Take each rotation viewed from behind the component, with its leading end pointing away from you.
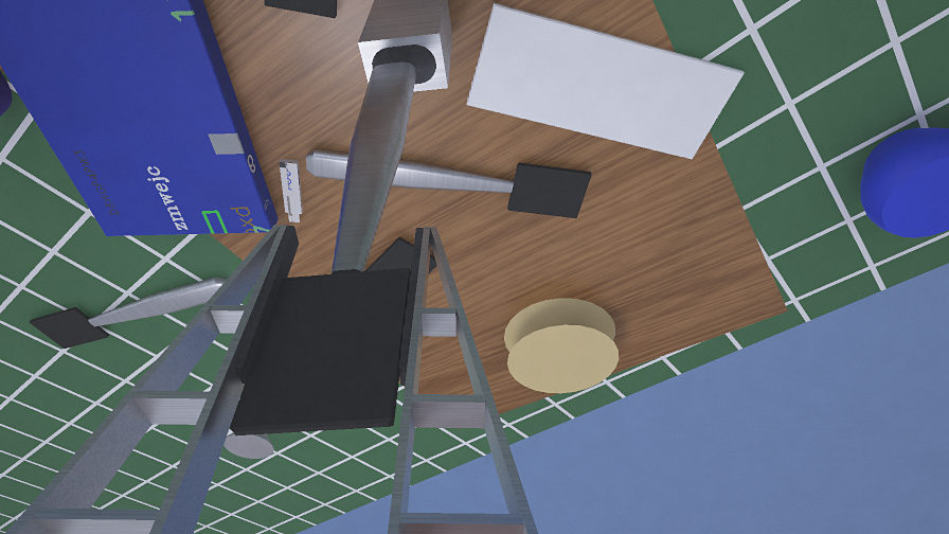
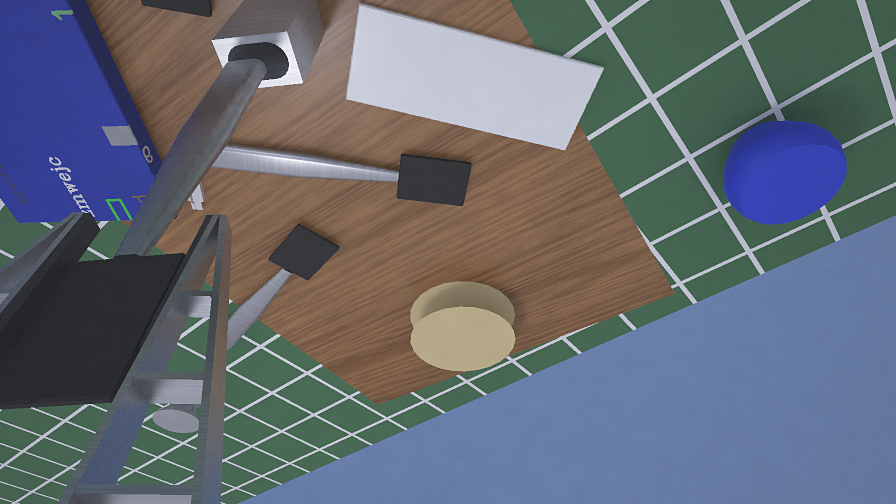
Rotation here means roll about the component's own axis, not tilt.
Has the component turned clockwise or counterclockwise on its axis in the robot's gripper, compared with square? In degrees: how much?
Counterclockwise, 7°
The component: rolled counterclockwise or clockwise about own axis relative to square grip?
Counterclockwise
